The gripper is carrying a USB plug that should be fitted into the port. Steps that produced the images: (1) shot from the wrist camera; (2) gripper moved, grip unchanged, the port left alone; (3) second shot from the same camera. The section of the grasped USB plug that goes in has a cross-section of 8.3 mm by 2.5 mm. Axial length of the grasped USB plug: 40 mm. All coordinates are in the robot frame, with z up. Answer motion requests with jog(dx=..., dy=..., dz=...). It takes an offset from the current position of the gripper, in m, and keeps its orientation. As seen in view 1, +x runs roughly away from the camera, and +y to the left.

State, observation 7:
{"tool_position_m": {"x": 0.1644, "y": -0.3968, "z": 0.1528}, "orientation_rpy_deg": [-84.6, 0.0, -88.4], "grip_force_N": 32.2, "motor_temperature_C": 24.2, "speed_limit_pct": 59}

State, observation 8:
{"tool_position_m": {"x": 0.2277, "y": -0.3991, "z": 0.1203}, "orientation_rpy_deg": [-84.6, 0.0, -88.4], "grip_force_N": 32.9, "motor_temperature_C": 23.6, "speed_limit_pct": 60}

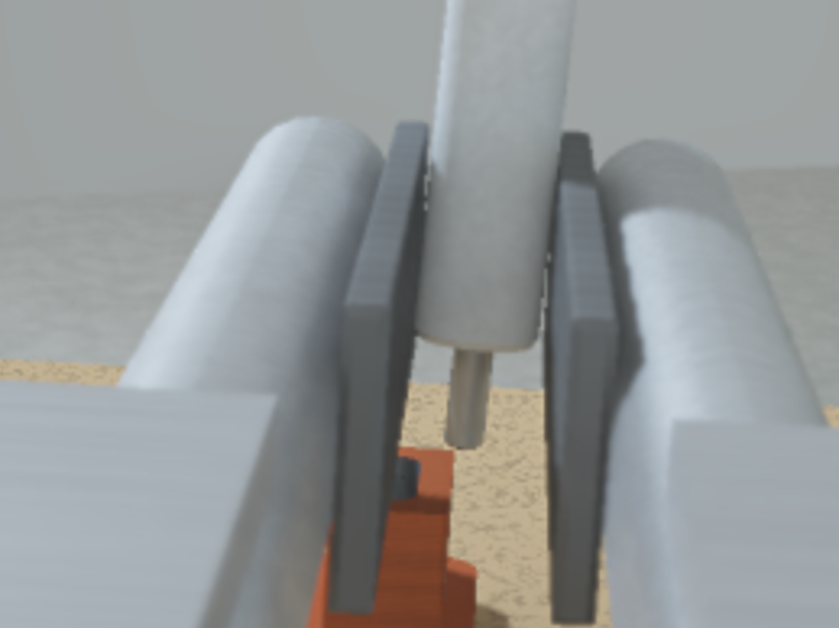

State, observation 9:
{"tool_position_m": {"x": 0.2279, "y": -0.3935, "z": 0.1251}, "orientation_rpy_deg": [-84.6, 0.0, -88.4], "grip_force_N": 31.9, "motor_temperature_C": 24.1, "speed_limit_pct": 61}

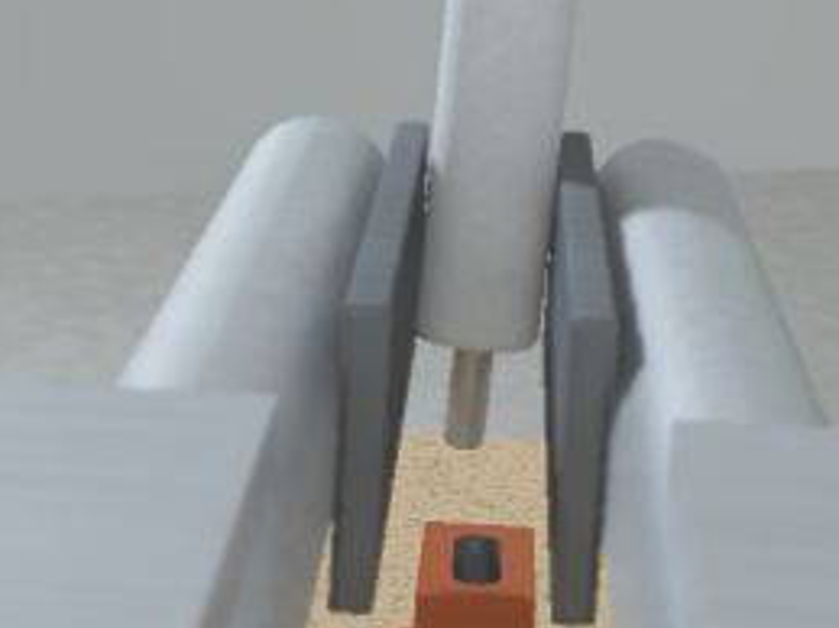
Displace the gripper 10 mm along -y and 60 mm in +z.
jog(dx=0.0000, dy=-0.0100, dz=0.0600)
